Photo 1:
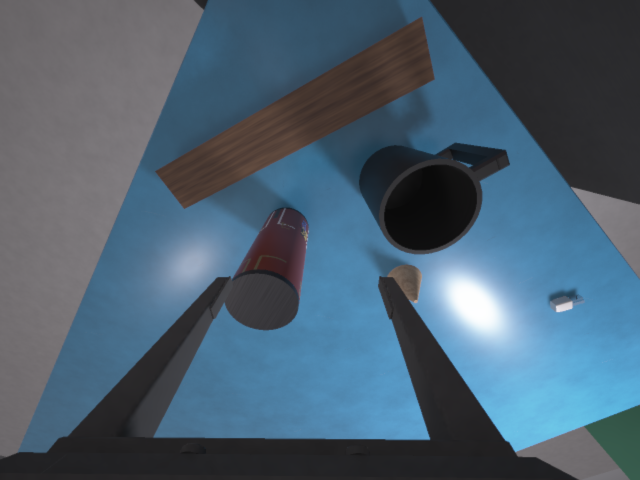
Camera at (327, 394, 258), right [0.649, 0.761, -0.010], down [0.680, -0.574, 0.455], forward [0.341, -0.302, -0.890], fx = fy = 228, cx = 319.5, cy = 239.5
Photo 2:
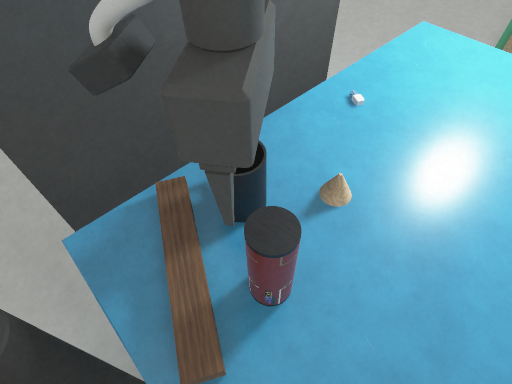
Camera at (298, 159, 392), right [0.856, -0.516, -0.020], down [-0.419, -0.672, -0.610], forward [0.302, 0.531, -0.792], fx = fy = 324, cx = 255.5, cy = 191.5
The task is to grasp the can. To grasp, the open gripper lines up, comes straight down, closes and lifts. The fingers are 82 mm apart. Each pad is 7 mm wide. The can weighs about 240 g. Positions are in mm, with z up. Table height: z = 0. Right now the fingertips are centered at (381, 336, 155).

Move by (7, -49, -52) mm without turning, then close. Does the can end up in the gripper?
Yes.
